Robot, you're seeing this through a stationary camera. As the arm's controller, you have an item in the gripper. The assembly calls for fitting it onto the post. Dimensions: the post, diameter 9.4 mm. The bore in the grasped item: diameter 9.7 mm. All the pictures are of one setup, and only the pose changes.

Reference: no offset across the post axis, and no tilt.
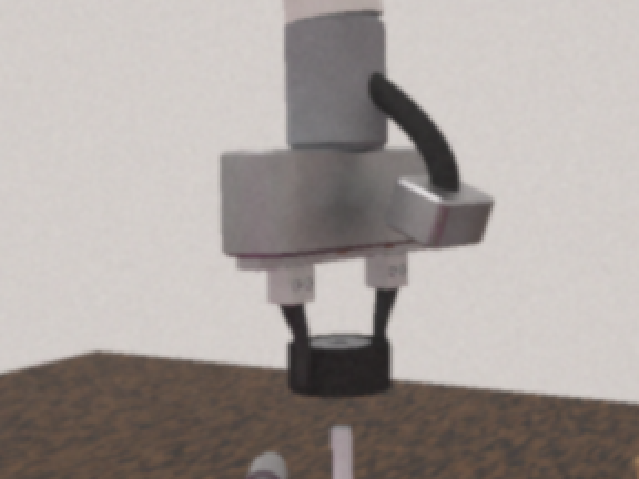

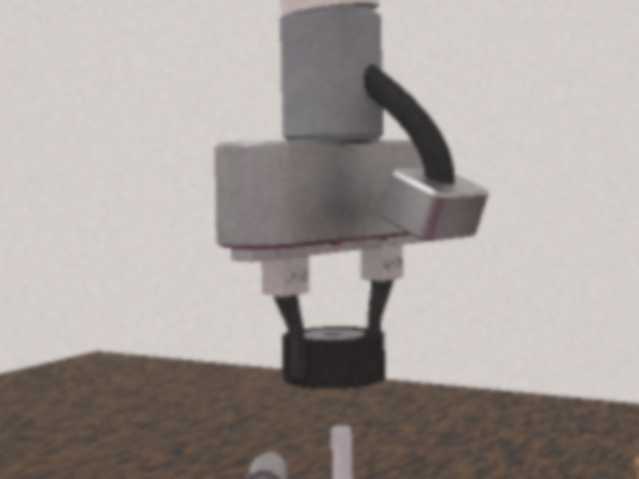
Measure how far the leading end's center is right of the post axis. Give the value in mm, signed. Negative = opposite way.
-3
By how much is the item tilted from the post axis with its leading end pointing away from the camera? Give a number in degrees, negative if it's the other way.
0
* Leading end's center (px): [334, 378]
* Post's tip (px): [341, 428]
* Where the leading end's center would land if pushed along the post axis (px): [335, 427]
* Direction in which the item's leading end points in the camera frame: [0.03, 1.00, -0.02]

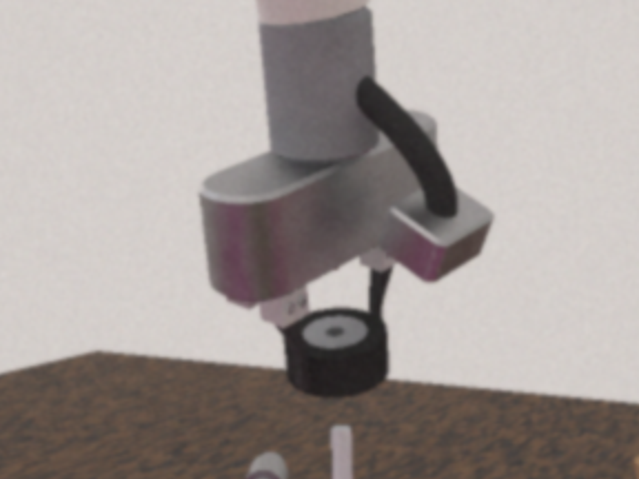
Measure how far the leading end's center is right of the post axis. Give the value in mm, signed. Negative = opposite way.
-1
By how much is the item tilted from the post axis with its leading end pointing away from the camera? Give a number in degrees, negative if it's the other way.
19
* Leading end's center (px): [338, 370]
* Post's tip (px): [341, 428]
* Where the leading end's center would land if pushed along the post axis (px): [339, 427]
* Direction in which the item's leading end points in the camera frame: [0.08, 0.95, 0.31]

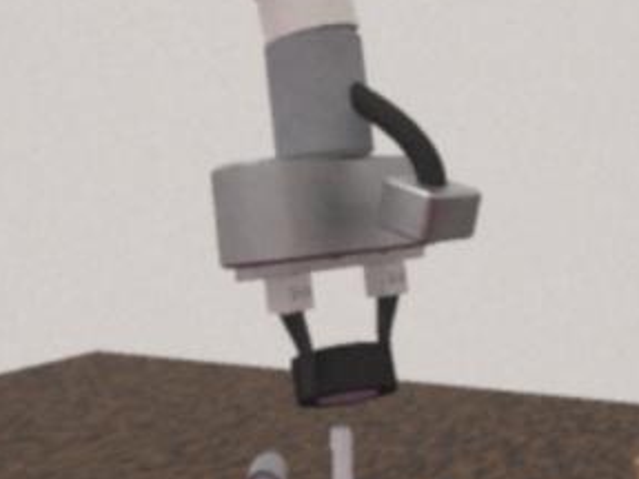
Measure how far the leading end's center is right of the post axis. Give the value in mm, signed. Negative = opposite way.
4
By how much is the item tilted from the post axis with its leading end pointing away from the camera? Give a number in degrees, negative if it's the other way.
-21
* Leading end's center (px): [347, 397]
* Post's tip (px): [341, 428]
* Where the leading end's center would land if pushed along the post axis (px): [348, 427]
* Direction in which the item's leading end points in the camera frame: [0.15, 0.92, -0.37]

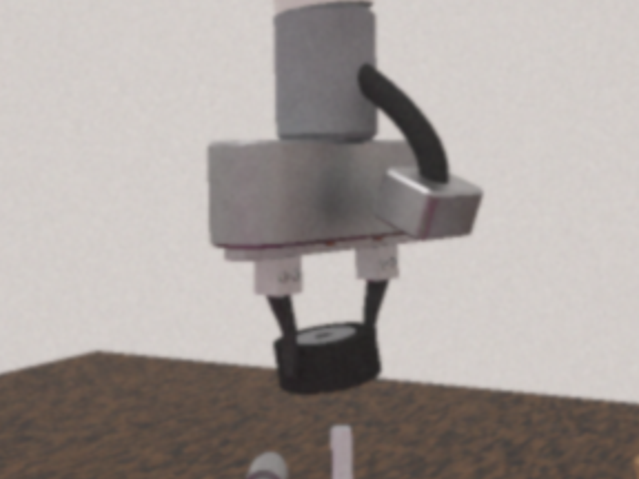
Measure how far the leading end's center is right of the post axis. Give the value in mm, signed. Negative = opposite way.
-4
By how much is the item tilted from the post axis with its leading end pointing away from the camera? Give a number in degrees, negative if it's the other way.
3
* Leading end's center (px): [331, 378]
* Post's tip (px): [341, 428]
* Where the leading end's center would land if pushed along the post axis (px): [332, 428]
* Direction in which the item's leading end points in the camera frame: [0.16, 0.99, 0.04]

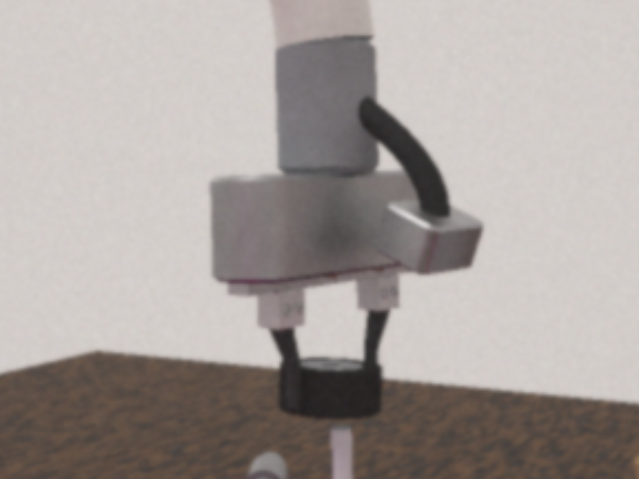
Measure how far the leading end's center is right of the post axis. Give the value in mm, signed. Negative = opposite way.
-5
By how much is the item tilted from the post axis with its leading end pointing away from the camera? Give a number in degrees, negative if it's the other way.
-3
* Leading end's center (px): [329, 409]
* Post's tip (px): [341, 428]
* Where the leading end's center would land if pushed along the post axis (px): [330, 427]
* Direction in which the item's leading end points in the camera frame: [-0.04, 1.00, -0.06]

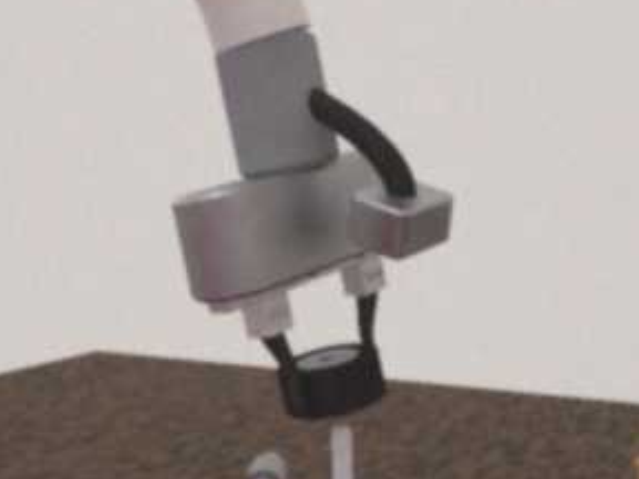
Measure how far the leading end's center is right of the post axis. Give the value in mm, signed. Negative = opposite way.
-2
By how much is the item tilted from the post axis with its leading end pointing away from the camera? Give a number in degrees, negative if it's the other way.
4
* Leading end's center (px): [336, 401]
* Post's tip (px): [341, 428]
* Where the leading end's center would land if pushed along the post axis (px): [337, 428]
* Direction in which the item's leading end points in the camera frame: [0.21, 0.98, 0.04]

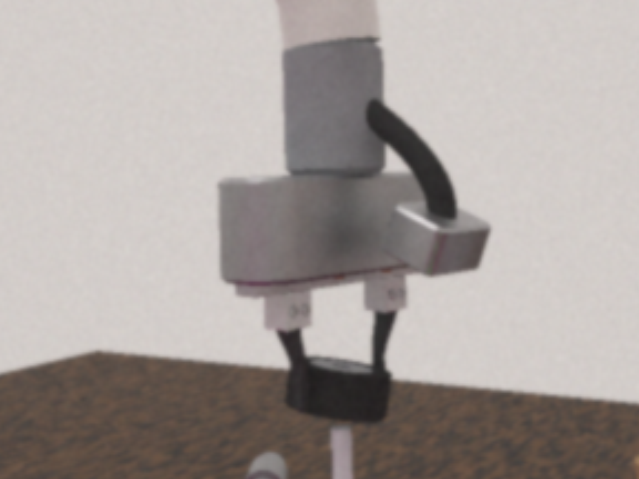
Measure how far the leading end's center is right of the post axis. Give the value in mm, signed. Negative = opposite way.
-3
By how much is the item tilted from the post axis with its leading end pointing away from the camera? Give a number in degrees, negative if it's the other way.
-3
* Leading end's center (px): [335, 410]
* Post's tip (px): [341, 428]
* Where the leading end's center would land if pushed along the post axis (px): [335, 426]
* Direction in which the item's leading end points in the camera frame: [-0.14, 0.99, -0.06]
